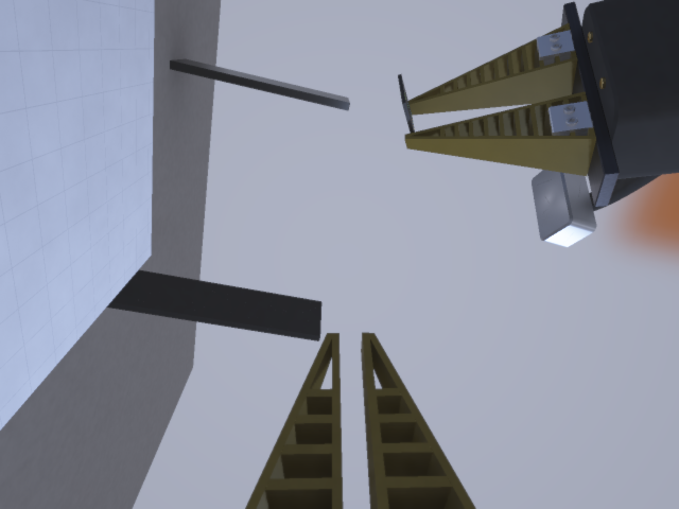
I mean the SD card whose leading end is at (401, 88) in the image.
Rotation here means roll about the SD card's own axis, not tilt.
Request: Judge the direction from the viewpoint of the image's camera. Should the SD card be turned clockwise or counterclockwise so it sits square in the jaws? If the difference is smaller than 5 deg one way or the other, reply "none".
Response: Clockwise
